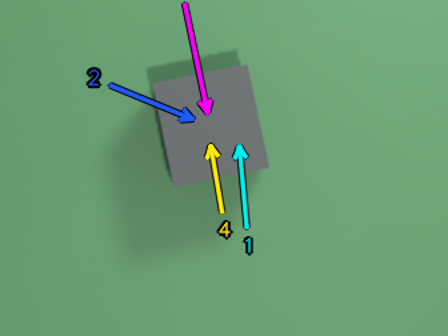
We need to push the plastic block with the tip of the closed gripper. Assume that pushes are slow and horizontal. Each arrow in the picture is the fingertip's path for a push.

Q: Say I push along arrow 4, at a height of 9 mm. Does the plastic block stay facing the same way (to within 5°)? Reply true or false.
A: true

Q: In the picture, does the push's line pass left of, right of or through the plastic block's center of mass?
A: Through it

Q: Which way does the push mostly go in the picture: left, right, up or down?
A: up
